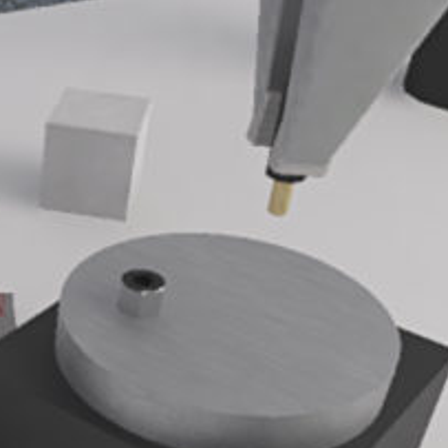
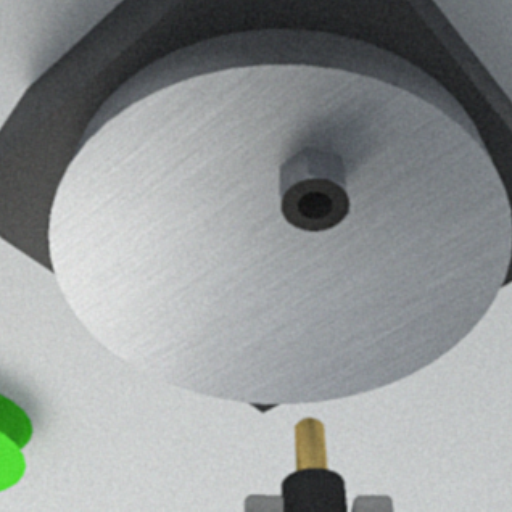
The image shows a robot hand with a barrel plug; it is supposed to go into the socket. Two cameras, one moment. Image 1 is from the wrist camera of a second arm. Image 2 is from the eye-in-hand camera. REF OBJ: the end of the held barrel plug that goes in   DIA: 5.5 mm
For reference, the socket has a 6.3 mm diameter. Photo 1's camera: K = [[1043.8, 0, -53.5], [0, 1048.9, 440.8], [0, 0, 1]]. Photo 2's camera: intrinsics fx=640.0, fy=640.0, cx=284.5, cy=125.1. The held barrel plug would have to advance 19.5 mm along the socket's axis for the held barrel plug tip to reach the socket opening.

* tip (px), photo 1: (276, 213)
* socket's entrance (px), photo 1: (143, 280)
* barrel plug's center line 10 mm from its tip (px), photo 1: (284, 178)
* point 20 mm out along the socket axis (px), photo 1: (153, 215)
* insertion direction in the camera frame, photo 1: [-0.02, 0.77, 0.64]
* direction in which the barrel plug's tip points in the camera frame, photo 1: [-0.01, 0.78, 0.62]
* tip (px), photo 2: (309, 423)
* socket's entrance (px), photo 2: (315, 205)
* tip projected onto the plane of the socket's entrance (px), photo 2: (305, 334)
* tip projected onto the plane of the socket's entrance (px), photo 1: (261, 275)
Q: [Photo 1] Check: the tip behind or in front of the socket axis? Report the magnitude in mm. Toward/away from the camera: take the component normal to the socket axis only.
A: behind, 13 mm
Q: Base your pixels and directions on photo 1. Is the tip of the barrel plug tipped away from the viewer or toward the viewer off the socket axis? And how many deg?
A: toward, 1 degree
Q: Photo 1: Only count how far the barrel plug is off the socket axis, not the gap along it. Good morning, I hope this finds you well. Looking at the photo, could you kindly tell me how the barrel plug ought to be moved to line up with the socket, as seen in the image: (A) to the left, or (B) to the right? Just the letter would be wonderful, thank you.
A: A
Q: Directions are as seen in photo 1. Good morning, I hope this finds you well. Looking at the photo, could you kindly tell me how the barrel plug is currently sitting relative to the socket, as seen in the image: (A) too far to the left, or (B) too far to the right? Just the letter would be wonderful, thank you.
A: B
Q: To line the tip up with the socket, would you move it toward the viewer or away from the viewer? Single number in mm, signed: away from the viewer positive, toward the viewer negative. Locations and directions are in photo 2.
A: -34
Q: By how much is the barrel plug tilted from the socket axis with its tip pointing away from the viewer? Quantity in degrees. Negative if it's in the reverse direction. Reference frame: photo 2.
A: 0
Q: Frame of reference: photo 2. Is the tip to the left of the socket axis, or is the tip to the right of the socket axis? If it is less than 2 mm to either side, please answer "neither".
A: left
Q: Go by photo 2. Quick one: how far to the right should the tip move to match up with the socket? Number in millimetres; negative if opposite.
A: +3
